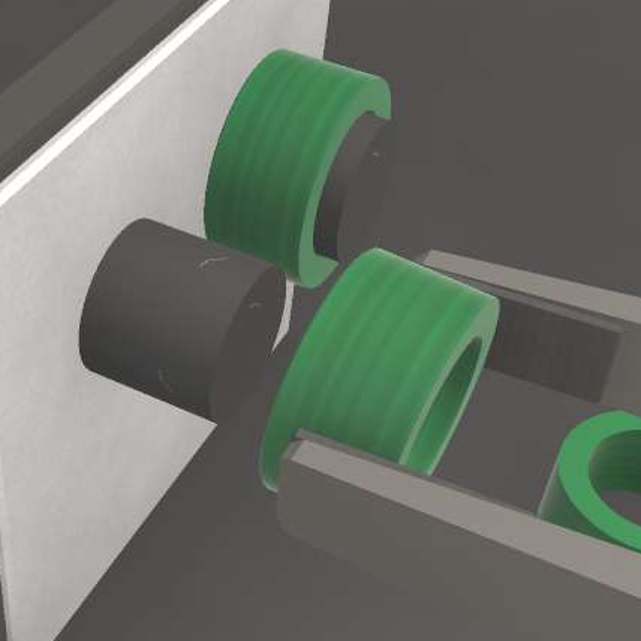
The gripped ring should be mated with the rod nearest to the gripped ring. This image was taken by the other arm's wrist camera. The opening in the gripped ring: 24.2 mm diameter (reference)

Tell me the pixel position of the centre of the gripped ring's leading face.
(323, 369)
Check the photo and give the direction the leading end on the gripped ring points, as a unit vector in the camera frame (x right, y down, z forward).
[-0.85, -0.43, 0.32]
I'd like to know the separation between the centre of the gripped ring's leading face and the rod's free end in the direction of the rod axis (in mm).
12 mm
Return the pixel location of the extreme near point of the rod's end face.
(224, 336)
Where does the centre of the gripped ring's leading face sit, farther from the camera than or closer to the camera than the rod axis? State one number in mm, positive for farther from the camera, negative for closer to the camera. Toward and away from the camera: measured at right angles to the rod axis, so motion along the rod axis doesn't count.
-5
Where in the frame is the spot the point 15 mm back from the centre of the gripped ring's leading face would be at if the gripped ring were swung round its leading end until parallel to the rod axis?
(430, 411)
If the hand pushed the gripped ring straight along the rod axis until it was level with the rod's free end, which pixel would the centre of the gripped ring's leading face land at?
(241, 337)
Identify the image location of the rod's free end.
(249, 346)
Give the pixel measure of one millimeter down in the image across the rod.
7.3
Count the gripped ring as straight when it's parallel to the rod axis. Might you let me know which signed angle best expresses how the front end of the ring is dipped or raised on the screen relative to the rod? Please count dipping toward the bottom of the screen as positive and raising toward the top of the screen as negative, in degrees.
-3°
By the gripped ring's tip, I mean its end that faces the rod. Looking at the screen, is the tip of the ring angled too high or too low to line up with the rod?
Too high
